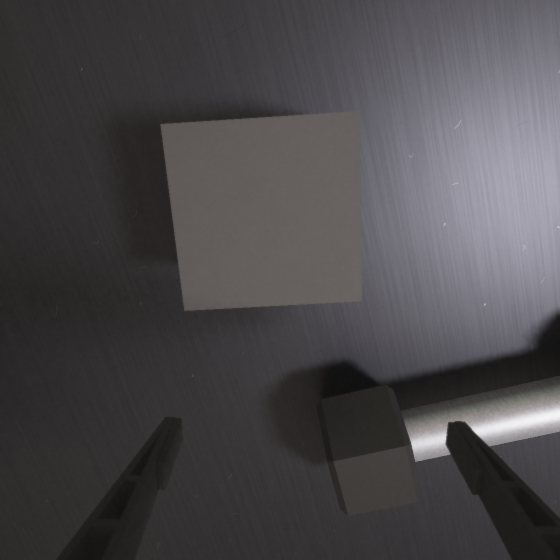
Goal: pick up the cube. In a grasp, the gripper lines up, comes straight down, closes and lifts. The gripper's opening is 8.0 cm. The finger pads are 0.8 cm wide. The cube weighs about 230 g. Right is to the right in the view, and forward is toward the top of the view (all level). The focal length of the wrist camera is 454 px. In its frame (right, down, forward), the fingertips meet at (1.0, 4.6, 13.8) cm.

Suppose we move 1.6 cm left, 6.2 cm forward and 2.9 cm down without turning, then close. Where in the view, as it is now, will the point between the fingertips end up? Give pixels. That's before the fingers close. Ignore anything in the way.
(263, 213)

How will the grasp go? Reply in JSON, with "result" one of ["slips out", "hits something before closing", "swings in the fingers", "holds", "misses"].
{"result": "misses"}

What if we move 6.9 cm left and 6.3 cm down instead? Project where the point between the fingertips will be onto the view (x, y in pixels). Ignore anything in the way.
(148, 343)

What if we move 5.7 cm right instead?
(501, 431)

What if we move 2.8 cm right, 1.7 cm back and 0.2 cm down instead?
(401, 474)

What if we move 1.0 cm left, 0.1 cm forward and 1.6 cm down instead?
(280, 397)

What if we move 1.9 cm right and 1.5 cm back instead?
(375, 472)

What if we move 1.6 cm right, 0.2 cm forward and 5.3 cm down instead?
(344, 348)

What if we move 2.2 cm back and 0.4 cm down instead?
(311, 480)
